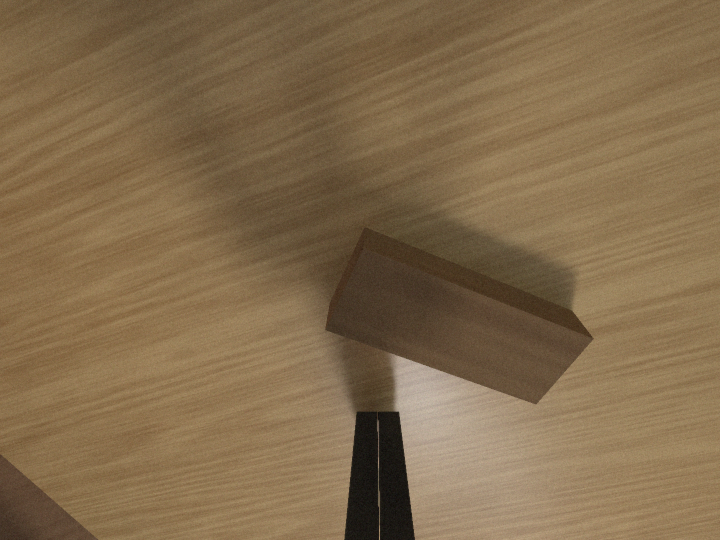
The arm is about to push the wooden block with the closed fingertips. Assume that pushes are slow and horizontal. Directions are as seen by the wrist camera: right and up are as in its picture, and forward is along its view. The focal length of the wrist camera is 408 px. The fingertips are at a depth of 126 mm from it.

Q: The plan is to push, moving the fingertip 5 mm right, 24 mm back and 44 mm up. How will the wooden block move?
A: It slides, and turns clockwise by about 35° (seen from above).

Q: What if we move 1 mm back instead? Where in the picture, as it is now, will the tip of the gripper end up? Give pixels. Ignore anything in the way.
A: (378, 432)
